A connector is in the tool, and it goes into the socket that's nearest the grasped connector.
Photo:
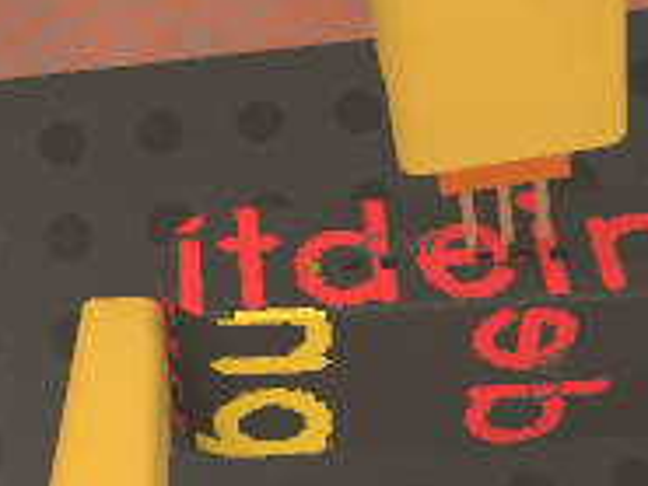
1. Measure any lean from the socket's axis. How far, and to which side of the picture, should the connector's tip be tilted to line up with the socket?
8° to the left
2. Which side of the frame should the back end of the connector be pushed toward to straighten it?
Right
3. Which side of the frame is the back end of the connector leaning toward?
Left
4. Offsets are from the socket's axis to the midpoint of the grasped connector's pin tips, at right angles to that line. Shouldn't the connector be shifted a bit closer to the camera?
Yes
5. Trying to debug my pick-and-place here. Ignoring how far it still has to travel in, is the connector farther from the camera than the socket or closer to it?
Farther
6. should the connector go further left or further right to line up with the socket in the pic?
further right
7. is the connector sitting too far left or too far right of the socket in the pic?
too far left
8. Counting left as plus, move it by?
-1 mm
